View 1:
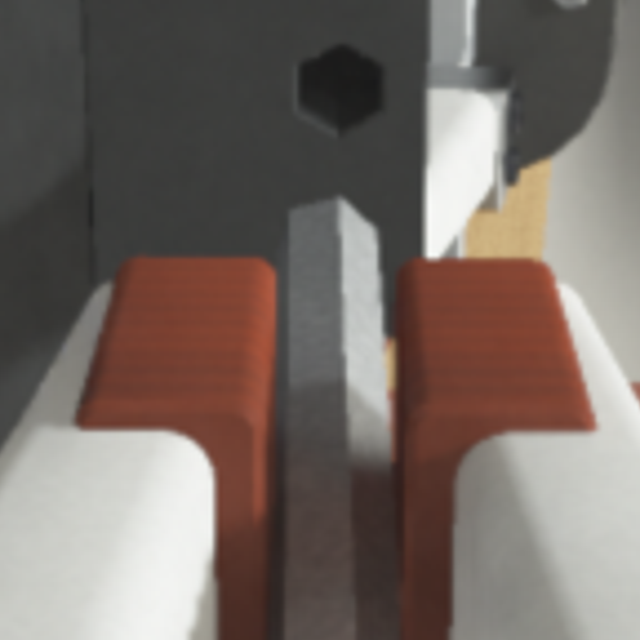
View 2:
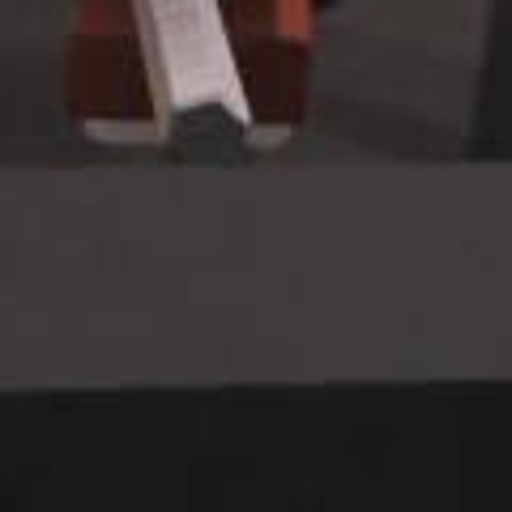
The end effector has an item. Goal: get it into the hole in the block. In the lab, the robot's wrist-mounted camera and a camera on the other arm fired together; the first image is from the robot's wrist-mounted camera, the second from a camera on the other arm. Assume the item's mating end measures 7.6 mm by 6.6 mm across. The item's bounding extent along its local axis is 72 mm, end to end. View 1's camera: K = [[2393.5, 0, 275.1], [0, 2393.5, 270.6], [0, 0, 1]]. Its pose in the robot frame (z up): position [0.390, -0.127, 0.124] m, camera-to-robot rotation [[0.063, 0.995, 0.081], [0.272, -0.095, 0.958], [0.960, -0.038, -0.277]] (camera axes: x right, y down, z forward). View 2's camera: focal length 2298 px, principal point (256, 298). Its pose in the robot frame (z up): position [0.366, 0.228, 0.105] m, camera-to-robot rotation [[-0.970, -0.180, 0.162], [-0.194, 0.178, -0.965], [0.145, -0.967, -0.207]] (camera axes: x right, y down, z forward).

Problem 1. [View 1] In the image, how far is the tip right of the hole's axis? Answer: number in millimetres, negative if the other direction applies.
-1.1
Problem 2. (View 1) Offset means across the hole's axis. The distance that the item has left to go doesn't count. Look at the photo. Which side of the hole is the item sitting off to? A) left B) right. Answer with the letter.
A
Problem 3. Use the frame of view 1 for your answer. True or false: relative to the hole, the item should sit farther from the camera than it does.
False
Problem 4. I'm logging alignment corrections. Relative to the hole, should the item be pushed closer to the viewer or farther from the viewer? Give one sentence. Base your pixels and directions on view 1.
It should be pushed closer to the viewer.
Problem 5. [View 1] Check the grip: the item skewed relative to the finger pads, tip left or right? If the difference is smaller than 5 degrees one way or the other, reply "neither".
neither
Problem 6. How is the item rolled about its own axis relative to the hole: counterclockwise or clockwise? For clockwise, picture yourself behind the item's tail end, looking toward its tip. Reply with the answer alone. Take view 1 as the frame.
Clockwise
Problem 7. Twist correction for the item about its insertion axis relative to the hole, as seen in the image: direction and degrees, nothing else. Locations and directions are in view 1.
counterclockwise 15°
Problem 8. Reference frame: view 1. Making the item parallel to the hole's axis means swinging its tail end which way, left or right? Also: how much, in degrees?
0 degrees
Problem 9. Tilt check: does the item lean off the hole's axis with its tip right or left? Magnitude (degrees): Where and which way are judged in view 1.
0 degrees
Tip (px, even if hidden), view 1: (326, 240)
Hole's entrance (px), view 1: (339, 89)
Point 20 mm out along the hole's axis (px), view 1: (340, 174)
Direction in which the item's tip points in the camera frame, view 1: [0.01, -0.41, 0.91]
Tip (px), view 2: (207, 136)
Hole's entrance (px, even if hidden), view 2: (273, 262)
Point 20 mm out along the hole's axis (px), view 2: (246, 156)
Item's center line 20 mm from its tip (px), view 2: (185, 51)
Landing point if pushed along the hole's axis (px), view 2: (237, 277)
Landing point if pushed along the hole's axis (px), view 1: (326, 118)
